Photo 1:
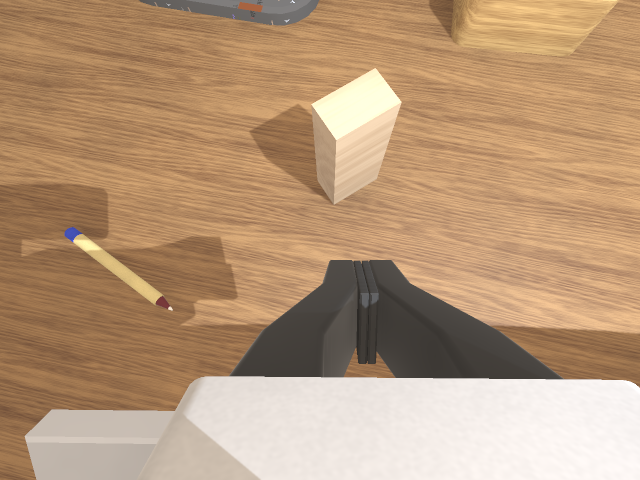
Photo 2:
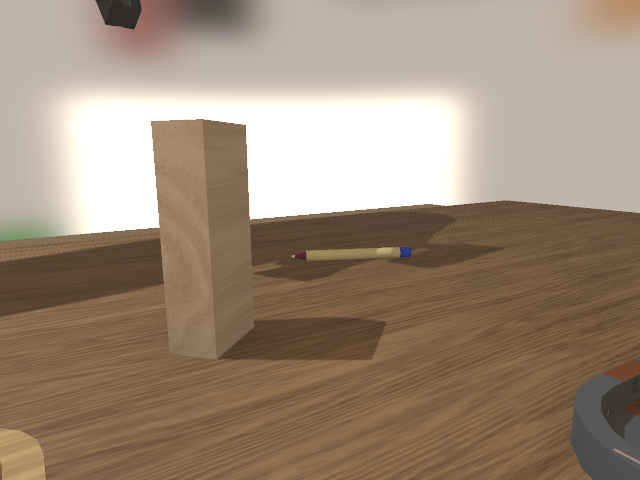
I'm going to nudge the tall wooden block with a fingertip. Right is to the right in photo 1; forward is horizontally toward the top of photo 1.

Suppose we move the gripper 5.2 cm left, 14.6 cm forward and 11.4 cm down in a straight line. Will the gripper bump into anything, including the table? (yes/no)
no
